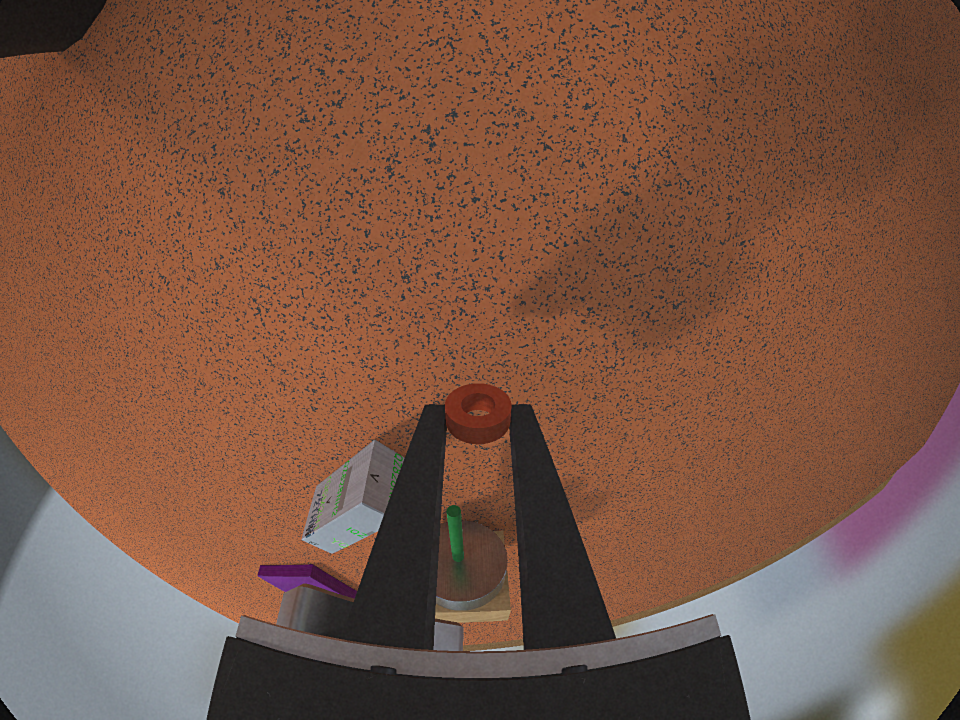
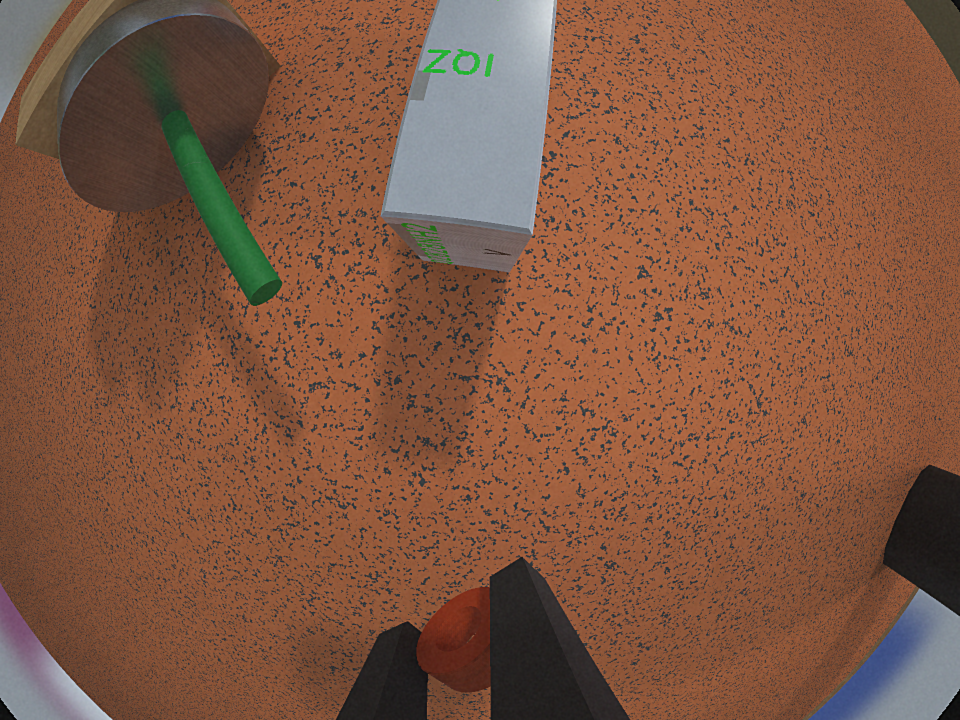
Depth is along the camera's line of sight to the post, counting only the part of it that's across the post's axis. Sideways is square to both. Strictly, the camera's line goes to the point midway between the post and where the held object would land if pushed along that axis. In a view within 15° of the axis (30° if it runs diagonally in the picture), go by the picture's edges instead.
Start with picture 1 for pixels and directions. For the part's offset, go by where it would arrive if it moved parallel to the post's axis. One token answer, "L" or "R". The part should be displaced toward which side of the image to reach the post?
L
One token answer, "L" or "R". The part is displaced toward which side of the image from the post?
R
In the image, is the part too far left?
No
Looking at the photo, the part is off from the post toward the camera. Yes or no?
Yes
